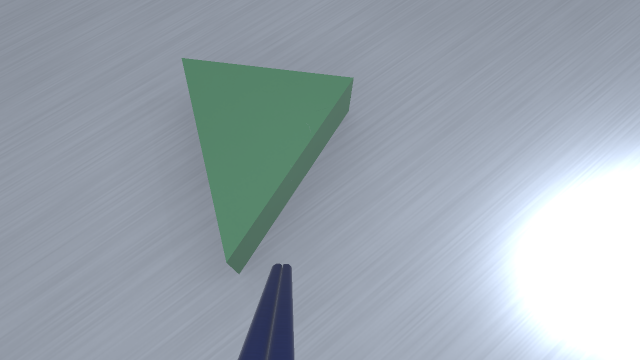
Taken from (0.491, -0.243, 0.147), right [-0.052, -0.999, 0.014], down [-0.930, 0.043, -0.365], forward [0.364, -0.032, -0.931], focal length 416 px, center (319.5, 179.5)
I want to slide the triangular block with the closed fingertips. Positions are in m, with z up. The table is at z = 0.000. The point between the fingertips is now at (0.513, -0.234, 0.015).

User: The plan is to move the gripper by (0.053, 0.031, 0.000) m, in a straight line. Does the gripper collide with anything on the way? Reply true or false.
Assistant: true

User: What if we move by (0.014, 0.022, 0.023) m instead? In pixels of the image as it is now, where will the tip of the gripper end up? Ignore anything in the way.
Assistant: (192, 210)

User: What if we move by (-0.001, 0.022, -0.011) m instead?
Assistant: (219, 283)

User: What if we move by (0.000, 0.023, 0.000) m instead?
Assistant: (207, 274)

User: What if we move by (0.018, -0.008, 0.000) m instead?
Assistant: (305, 212)

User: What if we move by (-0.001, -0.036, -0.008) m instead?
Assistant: (391, 271)
